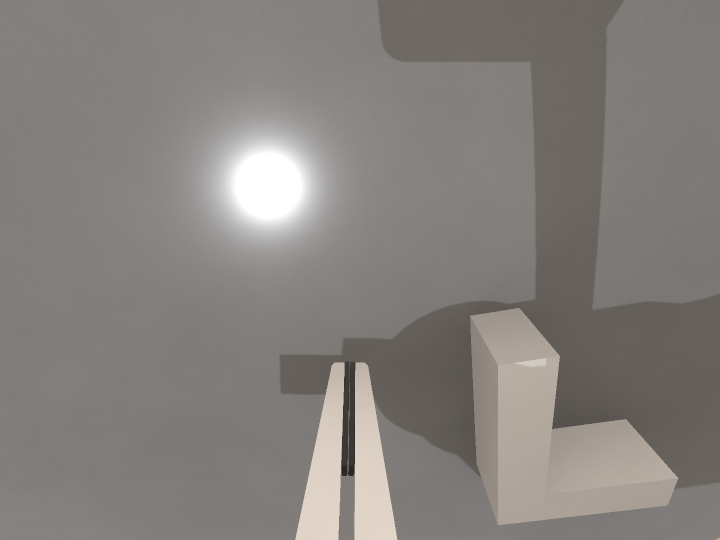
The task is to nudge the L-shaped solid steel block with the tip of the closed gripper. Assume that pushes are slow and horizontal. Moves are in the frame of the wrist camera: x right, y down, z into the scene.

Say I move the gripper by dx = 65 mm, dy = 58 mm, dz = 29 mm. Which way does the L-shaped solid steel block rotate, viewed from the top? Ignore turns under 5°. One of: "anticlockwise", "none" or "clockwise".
anticlockwise

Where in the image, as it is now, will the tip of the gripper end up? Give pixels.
[506, 485]

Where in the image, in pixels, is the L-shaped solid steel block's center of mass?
[537, 440]

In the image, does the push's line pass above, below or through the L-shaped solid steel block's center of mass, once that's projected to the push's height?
Below it

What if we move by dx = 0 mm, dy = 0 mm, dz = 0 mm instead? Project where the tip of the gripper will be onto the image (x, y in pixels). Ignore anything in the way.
[349, 367]
